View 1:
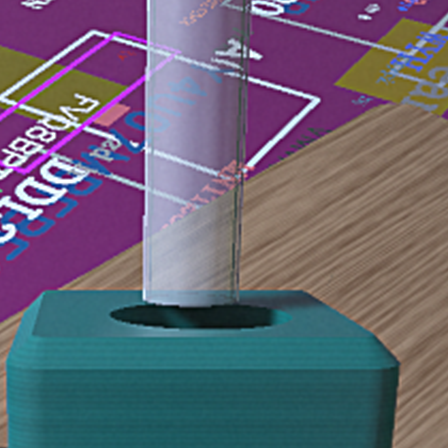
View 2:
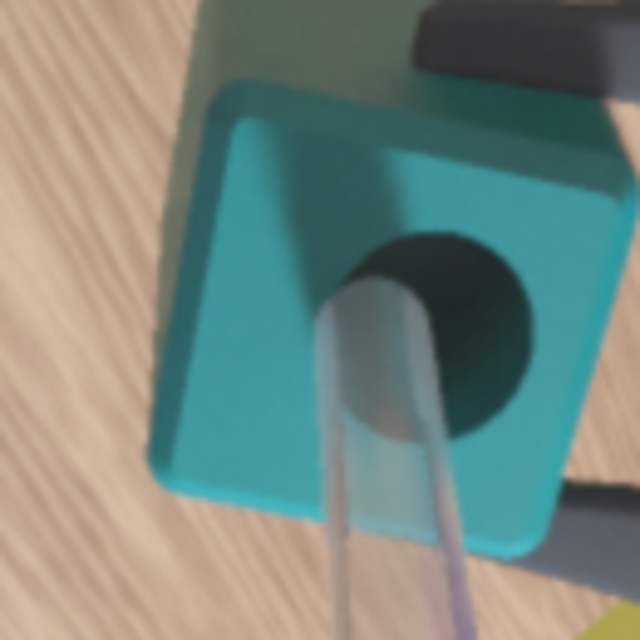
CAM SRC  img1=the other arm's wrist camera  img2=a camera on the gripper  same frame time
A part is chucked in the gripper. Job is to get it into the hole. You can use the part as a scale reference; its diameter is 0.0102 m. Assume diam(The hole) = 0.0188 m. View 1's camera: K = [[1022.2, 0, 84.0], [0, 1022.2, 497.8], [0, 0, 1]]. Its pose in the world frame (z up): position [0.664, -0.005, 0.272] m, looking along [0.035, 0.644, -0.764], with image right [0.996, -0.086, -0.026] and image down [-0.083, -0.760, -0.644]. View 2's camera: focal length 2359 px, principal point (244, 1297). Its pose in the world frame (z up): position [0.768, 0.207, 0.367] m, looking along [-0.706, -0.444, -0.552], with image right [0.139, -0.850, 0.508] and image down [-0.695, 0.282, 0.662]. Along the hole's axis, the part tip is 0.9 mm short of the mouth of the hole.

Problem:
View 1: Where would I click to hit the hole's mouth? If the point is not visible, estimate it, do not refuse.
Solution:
(200, 315)
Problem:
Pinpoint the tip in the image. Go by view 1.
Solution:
(190, 299)
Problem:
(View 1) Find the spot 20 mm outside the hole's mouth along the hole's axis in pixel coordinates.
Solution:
(207, 107)
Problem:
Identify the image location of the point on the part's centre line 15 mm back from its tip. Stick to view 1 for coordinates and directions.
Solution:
(194, 152)
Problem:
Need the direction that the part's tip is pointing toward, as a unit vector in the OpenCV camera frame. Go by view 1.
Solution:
[0.00, 0.95, 0.31]
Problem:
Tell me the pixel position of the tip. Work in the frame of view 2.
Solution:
(371, 338)
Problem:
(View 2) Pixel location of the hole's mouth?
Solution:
(429, 340)
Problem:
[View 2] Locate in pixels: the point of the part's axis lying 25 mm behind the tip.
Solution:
(383, 450)
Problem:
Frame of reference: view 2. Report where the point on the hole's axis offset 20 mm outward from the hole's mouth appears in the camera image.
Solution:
(444, 428)
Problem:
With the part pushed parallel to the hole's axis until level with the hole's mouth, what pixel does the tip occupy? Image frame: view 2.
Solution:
(371, 334)
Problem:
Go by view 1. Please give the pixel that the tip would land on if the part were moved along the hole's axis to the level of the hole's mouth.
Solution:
(190, 307)
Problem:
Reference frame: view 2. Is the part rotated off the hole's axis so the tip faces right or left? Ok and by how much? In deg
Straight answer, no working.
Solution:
0°
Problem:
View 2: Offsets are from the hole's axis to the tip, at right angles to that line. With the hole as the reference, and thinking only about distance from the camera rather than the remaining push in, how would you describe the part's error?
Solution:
Closer to the camera than the target
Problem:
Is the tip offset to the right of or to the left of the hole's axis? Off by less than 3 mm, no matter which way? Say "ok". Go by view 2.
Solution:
Left
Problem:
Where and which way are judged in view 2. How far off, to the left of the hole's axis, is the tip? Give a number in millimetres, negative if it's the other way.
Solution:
5
